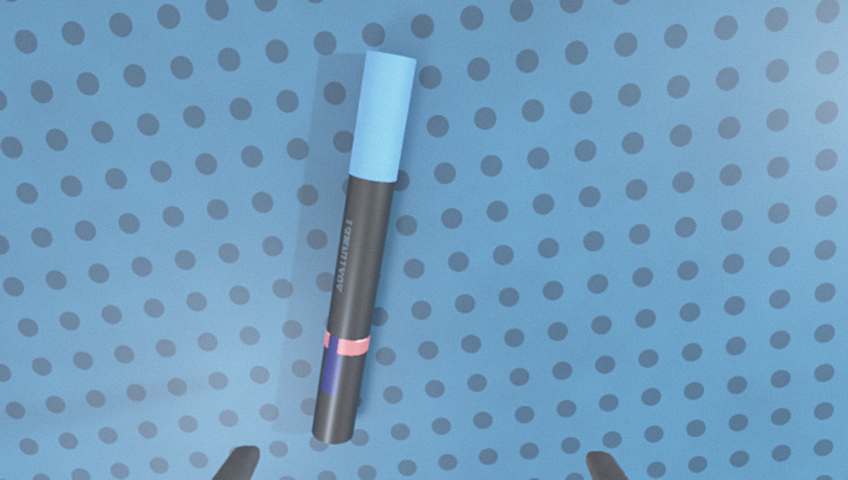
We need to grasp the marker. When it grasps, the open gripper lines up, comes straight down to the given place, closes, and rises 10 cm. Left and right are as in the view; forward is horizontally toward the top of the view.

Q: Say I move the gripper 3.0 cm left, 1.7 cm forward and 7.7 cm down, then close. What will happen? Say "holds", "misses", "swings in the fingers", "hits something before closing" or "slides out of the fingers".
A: holds
